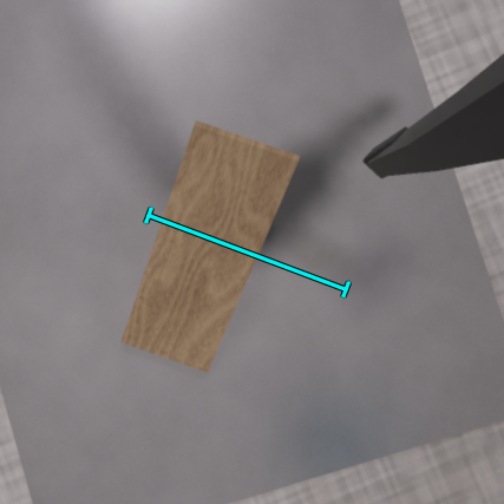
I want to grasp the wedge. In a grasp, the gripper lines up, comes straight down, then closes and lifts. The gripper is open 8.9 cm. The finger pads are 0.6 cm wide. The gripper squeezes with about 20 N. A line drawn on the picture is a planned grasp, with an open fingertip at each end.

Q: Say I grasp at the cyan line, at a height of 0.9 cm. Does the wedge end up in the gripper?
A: Yes.
